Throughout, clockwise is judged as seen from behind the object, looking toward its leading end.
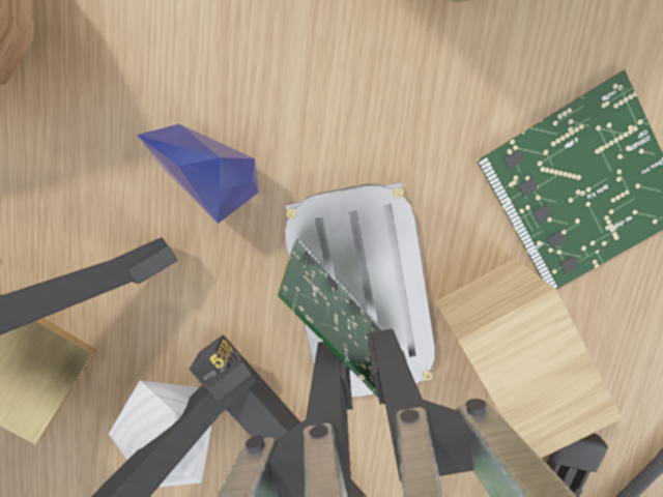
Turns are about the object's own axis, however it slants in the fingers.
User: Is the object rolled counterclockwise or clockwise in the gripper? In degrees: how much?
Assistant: Counterclockwise, 31°
